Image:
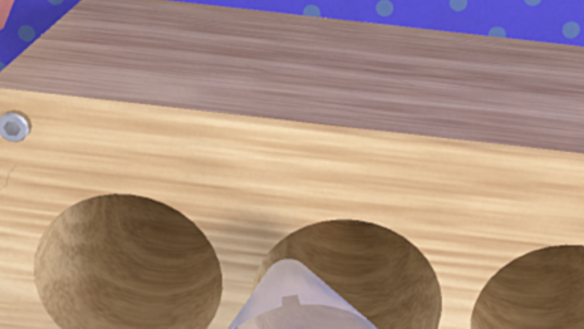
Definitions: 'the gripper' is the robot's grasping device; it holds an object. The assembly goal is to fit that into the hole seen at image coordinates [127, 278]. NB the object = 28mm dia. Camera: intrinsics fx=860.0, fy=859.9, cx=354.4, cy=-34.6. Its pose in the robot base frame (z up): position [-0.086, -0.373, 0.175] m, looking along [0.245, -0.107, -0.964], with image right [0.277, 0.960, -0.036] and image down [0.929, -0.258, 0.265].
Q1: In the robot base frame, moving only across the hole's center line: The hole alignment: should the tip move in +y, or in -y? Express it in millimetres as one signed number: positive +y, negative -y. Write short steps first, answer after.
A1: Move right ≈ -24.9 mm, along [0.57, 0.82, 0.00]
Move away from the camera ≈ 10.4 mm, along [0.82, -0.57, 0.00]
y: -24.9 × 0.82 + 10.4 × -0.57 = -26.3 mm
Answer: -26.3

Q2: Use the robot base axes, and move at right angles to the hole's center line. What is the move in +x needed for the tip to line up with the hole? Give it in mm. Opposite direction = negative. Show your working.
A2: Move right ≈ -24.9 mm, along [0.57, 0.82, 0.00]
Move away from the camera ≈ 10.4 mm, along [0.82, -0.57, 0.00]
x: -24.9 × 0.57 + 10.4 × 0.82 = -5.7 mm
Answer: -5.7

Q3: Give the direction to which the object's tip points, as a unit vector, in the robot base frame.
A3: [-0.06, -0.17, -0.98]

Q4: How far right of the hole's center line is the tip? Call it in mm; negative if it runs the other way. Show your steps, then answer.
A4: Tip at [287, 277], hole at [127, 278]
Gap along the axis ≈ 1.7 mm
Pushed straight in, it lands at [288, 271]
Its miss has a component of 149.9 px right
Scale that way ≈ 6.03 px/mm
Offset = 149.9 / 6.03 = 24.9 mm
Answer: 24.9

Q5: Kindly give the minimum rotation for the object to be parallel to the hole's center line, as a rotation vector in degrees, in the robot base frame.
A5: [10, -3, 0]

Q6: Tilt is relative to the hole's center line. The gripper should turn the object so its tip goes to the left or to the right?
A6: So the tip goes to the right.

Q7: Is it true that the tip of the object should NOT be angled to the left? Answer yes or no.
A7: yes

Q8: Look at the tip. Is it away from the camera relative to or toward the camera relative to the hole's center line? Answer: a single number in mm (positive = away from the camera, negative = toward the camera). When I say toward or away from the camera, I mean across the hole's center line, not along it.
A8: -10.4

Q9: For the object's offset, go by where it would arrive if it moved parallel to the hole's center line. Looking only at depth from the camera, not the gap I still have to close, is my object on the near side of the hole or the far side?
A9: It's on the near side.

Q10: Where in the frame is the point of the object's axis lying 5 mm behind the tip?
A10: [289, 297]

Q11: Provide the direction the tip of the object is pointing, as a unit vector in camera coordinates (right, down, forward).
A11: [-0.14, -0.27, 0.95]

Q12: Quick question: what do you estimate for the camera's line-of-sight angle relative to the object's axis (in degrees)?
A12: 36°

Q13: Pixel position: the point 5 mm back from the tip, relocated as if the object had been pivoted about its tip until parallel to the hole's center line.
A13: [283, 297]
